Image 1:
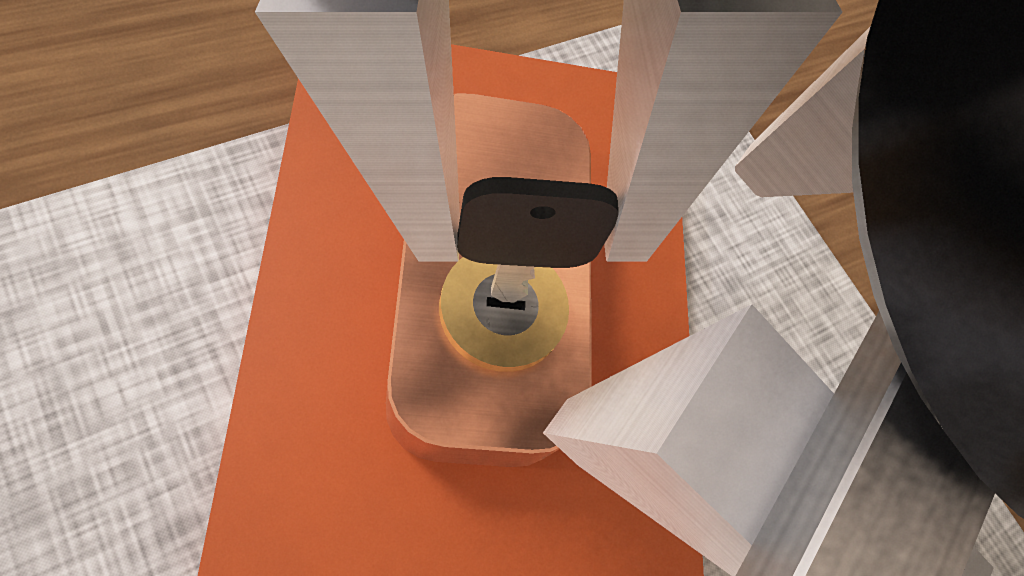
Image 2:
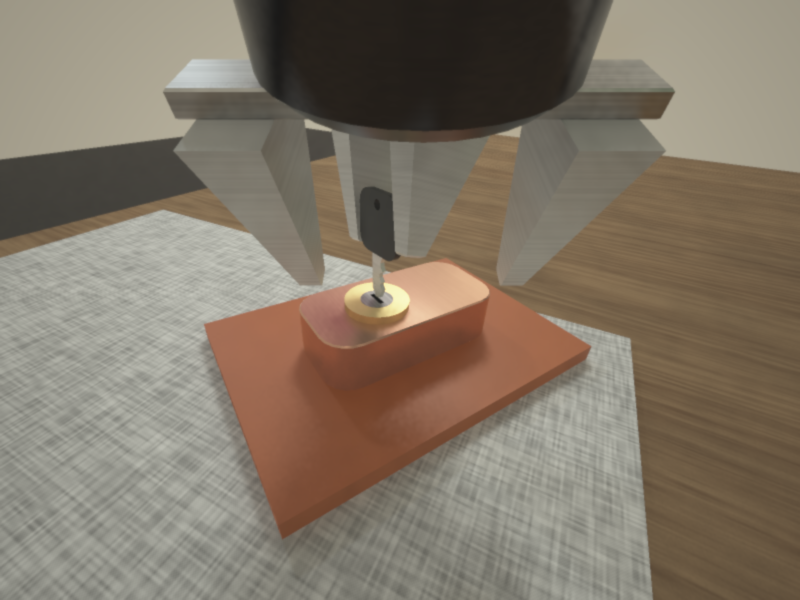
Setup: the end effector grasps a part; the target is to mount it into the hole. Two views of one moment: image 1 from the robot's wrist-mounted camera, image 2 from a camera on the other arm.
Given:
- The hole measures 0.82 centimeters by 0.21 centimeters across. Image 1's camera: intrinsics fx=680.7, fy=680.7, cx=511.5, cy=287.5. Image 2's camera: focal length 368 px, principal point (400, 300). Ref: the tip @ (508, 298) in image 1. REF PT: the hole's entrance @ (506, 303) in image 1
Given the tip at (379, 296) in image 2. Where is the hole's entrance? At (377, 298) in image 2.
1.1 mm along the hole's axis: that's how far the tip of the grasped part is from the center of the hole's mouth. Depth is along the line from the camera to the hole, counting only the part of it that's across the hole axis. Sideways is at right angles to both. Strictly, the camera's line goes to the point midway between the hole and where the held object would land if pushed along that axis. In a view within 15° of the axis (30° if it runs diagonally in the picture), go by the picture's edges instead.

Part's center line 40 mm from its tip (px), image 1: (544, 200)
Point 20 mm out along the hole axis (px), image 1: (525, 265)
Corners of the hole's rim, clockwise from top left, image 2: (369, 294), (374, 293), (384, 302), (379, 303)
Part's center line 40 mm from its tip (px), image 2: (380, 200)
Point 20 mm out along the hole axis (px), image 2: (377, 255)
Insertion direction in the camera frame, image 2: [-0.05, 0.84, 0.54]
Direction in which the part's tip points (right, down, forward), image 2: [-0.04, 0.87, 0.50]
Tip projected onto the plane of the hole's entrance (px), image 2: (379, 298)
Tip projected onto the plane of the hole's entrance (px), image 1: (507, 299)
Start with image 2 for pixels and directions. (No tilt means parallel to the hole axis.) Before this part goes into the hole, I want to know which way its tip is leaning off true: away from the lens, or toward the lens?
Toward the lens
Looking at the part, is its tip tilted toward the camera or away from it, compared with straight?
toward
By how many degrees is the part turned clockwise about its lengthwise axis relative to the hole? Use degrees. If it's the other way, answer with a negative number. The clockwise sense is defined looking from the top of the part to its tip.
-2.4
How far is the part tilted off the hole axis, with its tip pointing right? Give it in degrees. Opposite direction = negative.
0.5
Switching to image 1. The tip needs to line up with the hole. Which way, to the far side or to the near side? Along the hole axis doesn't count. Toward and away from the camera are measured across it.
Near side
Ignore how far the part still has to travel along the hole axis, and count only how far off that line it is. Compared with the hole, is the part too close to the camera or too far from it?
Too far
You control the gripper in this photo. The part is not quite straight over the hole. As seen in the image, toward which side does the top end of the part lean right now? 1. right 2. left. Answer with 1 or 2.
2
